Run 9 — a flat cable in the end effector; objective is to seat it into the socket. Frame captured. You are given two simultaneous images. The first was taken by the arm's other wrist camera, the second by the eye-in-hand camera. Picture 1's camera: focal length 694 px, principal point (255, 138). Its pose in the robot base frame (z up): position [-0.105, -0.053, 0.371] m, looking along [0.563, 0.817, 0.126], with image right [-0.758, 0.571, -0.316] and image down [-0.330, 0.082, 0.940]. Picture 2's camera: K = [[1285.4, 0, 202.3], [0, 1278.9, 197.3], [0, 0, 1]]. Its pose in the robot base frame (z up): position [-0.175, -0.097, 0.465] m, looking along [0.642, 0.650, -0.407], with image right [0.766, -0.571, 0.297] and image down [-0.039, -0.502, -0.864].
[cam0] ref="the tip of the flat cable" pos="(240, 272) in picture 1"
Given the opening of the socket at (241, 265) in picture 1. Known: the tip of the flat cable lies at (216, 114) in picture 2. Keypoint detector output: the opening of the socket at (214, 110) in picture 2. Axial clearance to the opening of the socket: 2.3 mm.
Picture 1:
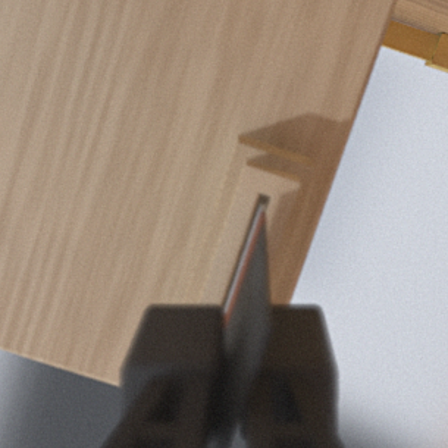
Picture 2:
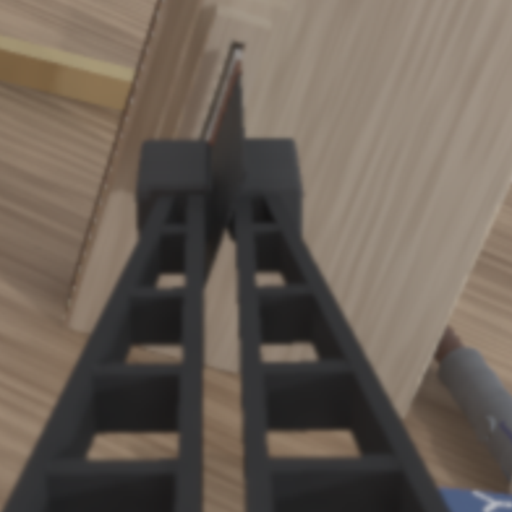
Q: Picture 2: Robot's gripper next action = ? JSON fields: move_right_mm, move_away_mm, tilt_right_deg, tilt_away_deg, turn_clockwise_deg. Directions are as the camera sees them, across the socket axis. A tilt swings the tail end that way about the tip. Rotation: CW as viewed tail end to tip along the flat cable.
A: {"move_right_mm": -0.2, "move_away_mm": 0.3, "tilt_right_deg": 0, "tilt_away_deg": 0, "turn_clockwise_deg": 0}
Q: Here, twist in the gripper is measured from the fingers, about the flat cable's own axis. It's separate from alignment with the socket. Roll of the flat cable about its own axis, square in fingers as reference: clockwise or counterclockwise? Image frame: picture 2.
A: Clockwise
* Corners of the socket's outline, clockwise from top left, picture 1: (259, 193), (271, 197), (224, 335), (212, 331)
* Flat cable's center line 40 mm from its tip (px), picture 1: (229, 429)
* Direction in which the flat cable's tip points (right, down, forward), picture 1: [0.00, -0.13, 0.99]
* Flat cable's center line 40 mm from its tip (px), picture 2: (217, 242)
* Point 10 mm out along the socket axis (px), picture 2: (215, 136)
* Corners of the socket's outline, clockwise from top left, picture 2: (231, 41), (243, 44), (198, 176), (187, 173)
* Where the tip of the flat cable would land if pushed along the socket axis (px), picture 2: (216, 108)
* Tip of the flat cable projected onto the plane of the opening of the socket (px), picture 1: (240, 267)
